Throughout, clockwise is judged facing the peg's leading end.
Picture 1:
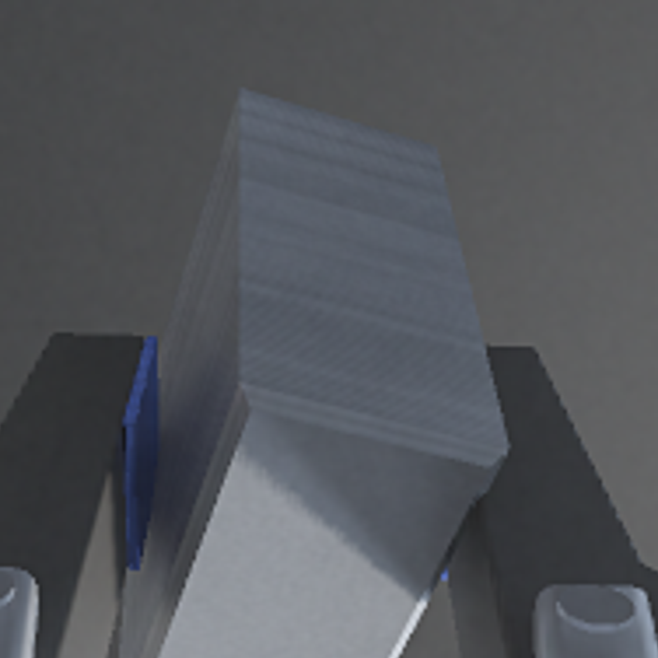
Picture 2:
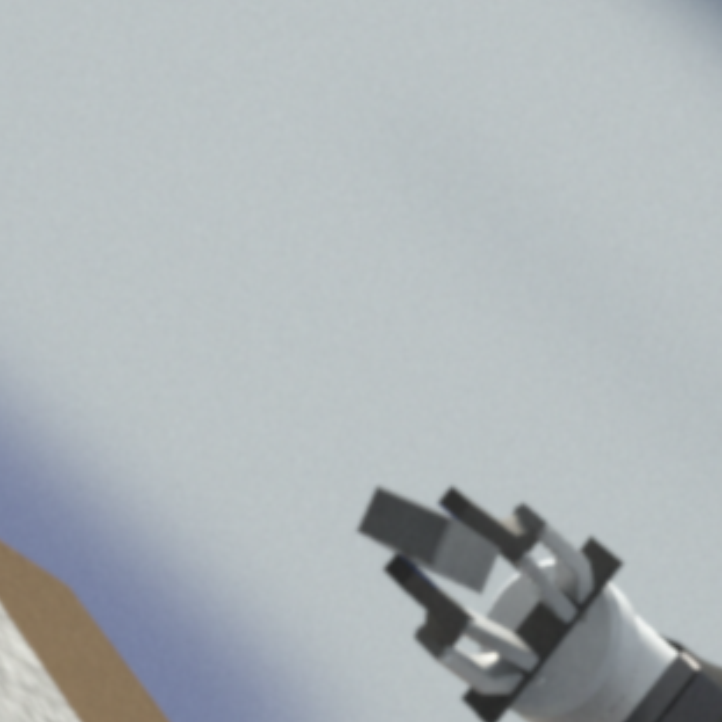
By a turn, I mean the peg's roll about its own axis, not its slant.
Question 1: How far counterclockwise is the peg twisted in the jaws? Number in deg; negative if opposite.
+17
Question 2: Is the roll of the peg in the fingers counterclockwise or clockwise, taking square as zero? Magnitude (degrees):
counterclockwise, 17 degrees
